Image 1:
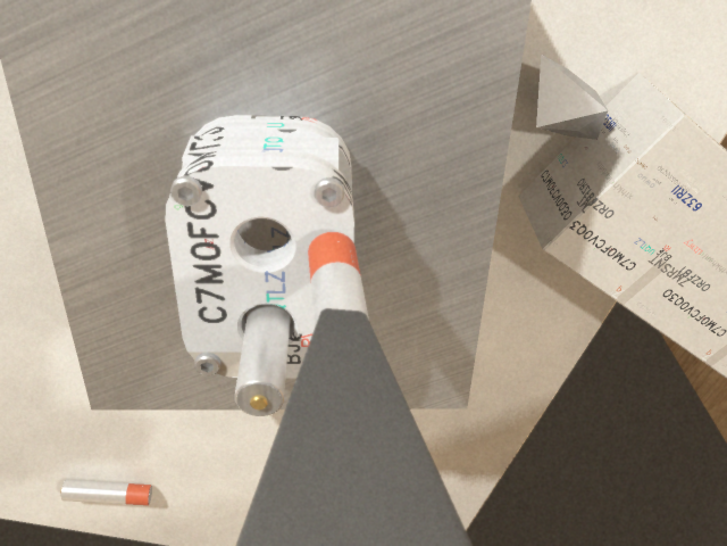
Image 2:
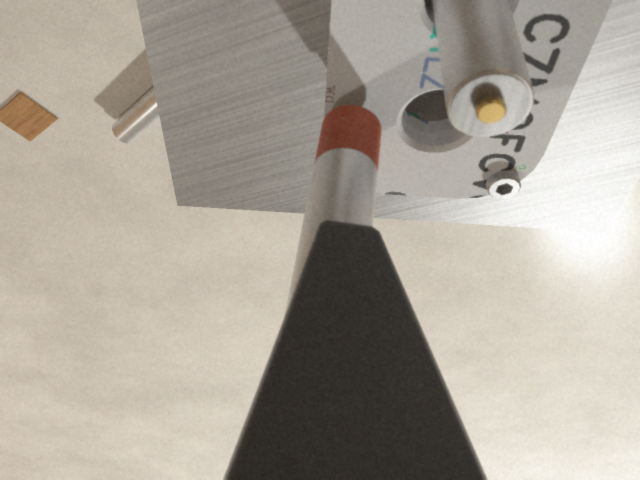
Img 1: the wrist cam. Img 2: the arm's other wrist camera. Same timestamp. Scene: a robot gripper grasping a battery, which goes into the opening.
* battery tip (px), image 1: (331, 250)
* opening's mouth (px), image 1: (262, 245)
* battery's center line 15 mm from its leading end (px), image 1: (337, 292)
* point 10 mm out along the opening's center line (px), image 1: (259, 270)
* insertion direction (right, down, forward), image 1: [-0.03, -0.56, 0.83]
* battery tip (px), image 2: (351, 128)
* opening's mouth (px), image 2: (438, 122)
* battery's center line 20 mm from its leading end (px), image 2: (339, 209)
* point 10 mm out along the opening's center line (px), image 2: (442, 161)
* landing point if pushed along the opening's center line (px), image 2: (351, 118)
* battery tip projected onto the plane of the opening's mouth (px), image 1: (331, 244)
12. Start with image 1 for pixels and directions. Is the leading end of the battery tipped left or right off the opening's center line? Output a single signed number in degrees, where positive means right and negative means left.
-4.9
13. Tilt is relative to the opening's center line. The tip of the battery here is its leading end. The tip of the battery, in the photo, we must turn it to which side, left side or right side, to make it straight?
right
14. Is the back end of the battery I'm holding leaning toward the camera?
No.
